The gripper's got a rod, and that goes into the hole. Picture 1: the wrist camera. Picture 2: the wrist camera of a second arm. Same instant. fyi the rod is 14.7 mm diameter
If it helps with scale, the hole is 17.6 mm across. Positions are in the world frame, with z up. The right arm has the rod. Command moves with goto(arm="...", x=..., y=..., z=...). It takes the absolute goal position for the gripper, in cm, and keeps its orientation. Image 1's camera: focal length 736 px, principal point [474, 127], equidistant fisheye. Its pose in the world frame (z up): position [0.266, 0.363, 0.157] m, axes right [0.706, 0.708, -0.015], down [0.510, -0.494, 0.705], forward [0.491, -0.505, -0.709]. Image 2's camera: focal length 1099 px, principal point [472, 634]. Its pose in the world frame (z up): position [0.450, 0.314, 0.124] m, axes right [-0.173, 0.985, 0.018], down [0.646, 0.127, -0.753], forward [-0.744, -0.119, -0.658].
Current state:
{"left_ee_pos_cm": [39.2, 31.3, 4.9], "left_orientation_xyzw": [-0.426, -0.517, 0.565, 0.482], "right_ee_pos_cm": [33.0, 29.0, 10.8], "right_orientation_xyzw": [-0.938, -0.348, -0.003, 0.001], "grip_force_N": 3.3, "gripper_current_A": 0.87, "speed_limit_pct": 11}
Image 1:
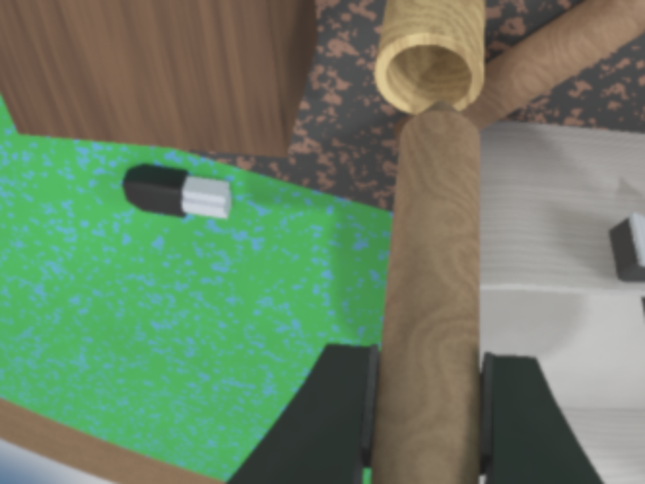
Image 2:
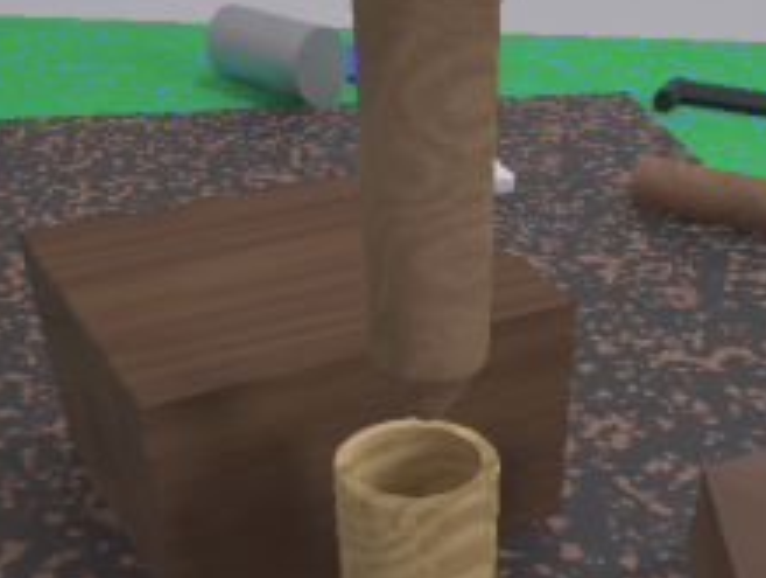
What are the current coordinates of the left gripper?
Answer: [39.2, 31.3, 4.9]

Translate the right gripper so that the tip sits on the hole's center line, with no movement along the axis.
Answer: goto(arm="right", x=32.8, y=28.8, z=10.8)
